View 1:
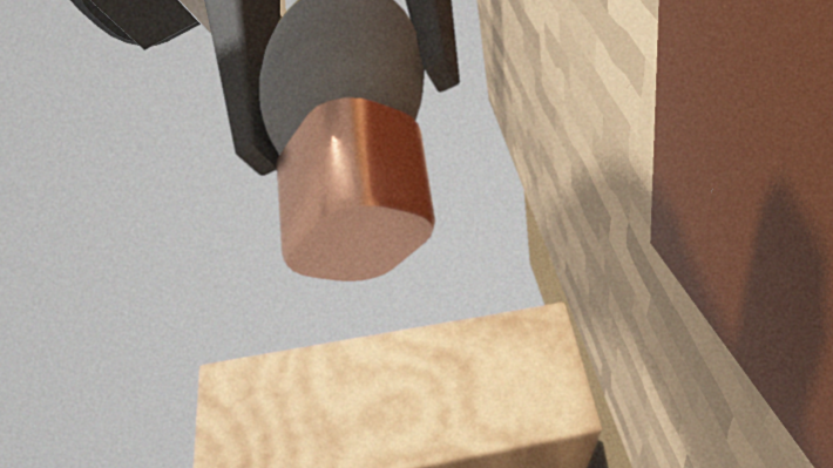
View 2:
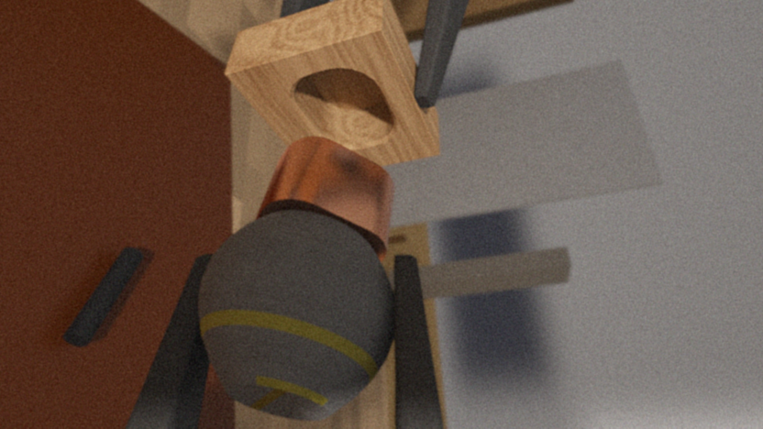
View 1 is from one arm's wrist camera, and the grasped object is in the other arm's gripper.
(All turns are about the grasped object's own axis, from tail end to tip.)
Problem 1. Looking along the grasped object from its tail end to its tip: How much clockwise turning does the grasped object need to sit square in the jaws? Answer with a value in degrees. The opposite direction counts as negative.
-32
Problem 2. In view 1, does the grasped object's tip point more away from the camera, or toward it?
Toward
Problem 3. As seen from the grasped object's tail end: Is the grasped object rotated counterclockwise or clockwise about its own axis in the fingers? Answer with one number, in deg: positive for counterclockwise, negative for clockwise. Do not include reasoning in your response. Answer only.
-32
